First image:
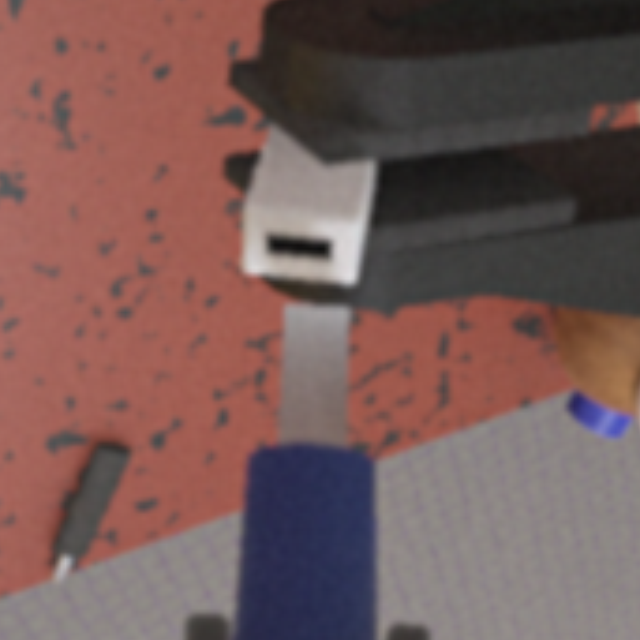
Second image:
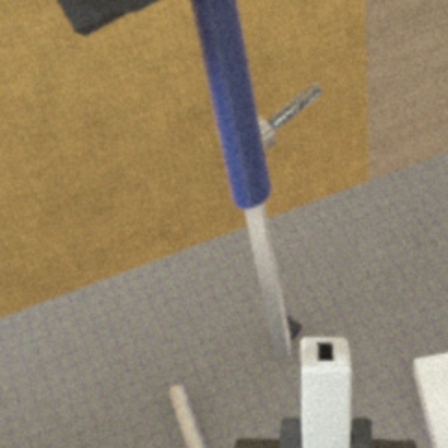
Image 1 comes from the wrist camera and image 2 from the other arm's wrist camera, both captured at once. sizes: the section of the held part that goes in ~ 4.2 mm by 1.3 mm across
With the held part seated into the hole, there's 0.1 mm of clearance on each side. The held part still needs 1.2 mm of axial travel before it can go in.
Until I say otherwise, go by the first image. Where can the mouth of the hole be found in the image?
[299, 247]
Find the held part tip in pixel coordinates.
[316, 313]
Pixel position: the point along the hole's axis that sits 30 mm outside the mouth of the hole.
[235, 505]
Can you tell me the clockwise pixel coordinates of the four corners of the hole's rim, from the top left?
[266, 232], [334, 239], [332, 261], [265, 254]
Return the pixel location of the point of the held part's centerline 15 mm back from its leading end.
[311, 465]
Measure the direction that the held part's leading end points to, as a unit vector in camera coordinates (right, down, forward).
[0.02, -0.74, 0.67]
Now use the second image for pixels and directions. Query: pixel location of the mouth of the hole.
[325, 351]
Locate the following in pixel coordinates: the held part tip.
[282, 347]
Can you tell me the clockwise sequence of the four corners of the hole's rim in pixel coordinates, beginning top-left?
[316, 342], [332, 342], [334, 361], [317, 361]
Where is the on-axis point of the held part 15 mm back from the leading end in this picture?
[251, 190]
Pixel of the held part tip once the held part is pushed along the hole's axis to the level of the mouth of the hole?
[283, 358]
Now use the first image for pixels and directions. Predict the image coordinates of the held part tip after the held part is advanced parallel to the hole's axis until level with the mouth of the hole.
[318, 305]
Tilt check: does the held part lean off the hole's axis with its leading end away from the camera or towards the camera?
towards
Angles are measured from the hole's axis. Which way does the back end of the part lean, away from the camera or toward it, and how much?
Away from the camera, 7.7 degrees.
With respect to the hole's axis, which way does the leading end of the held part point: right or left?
left
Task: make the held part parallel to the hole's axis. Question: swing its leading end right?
yes
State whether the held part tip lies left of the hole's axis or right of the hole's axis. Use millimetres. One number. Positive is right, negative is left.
2.1
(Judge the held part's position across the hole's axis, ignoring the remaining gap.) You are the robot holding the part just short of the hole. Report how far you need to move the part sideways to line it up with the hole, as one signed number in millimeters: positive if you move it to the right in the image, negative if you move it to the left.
-2.1 mm
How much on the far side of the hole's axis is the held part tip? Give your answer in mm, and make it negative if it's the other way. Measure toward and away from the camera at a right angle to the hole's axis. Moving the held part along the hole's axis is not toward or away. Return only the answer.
3.8
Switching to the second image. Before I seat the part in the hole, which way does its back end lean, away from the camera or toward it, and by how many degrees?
Toward the camera, by 5.1 degrees.
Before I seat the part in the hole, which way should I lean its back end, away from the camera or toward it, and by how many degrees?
Away from the camera, by 5.1 degrees.
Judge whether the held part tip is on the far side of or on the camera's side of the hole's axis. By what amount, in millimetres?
1.5 mm to the camera's side
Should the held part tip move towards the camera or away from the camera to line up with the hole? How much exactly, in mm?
1.5 mm away
